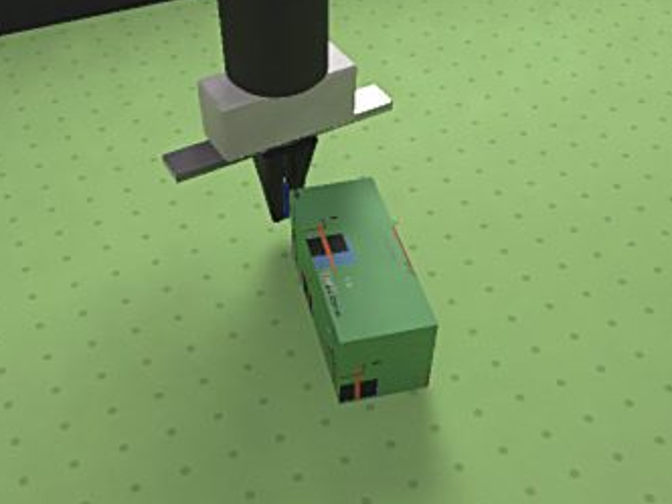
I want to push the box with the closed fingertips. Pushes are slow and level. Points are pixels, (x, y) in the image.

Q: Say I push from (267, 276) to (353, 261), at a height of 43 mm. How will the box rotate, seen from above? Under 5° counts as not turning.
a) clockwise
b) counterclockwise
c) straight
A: c
